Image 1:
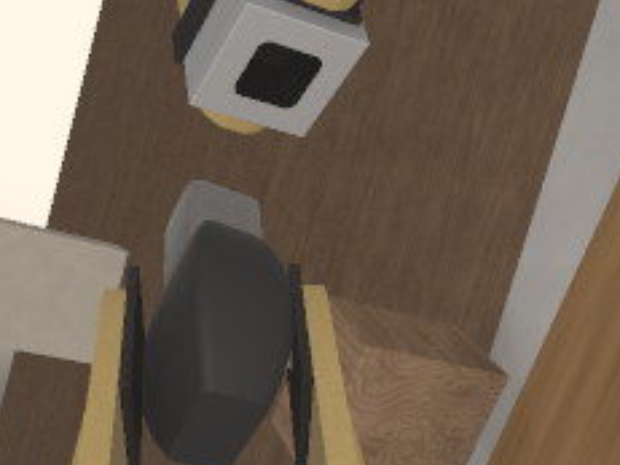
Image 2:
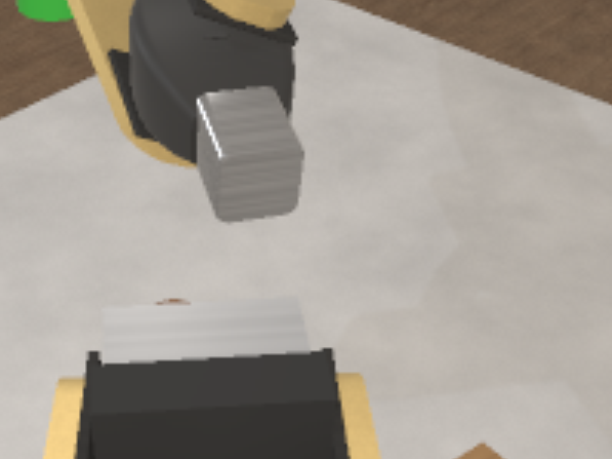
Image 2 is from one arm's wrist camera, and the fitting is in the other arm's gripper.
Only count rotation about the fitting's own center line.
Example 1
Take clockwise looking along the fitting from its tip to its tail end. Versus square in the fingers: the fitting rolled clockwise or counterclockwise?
counterclockwise
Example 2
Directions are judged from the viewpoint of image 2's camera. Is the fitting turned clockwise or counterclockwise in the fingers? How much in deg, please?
counterclockwise, 24.0 deg
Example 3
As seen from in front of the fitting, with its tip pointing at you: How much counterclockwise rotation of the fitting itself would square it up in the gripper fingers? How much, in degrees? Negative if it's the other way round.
-24.0
